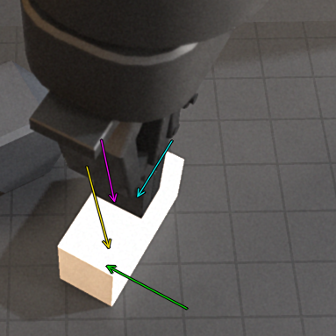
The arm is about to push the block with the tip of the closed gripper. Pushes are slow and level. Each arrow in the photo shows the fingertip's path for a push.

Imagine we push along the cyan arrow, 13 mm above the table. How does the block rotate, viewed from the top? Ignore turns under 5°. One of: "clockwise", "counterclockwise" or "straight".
straight
